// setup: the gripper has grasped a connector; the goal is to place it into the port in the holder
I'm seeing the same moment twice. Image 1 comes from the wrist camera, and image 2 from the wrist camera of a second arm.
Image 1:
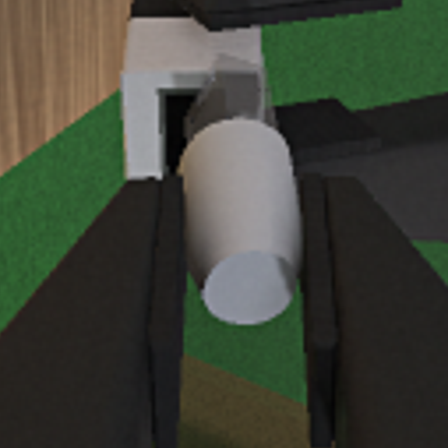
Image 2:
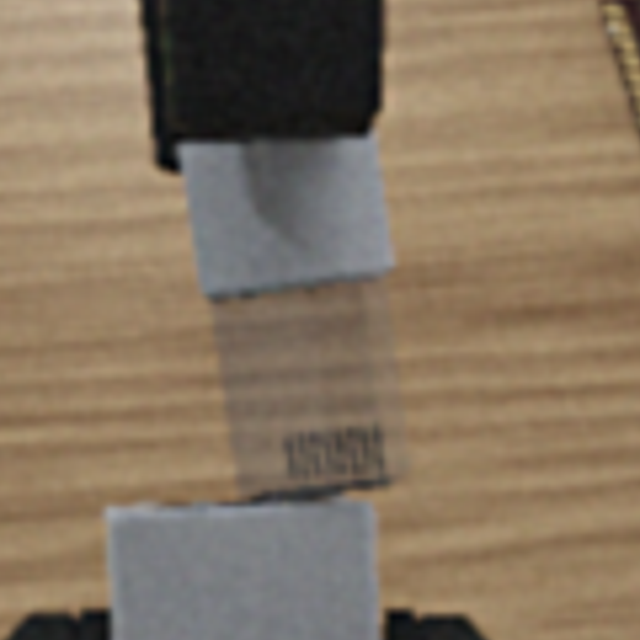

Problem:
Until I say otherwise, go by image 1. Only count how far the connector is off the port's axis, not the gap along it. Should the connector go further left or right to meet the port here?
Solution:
left

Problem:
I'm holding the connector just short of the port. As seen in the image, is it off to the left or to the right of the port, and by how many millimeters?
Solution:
To the right, 4.0 mm

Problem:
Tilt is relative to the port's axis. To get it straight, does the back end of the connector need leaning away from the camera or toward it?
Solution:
Toward the camera

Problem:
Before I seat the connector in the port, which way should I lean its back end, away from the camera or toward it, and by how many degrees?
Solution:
Toward the camera, by 6 degrees.

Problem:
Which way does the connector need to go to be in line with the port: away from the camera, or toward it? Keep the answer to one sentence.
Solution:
It needs to go away from the camera.

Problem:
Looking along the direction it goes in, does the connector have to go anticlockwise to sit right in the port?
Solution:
Yes

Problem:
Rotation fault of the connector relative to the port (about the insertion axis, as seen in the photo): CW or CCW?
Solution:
CW

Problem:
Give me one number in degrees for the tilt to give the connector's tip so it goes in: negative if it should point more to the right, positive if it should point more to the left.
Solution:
-5°
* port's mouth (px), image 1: (192, 134)
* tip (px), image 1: (224, 93)
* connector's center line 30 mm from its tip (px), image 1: (244, 242)
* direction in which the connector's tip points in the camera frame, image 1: [-0.09, -0.61, 0.78]
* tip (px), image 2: (326, 488)
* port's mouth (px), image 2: (233, 503)
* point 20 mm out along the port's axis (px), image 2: (221, 239)
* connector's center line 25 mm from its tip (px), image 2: (278, 149)
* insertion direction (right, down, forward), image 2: [0.05, 1.00, 0.07]
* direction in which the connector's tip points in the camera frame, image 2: [0.14, 0.98, 0.16]
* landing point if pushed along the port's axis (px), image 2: (326, 501)
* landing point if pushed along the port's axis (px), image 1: (224, 90)

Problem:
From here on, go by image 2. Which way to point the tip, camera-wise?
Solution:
Toward the camera.

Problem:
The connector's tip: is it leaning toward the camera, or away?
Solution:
away
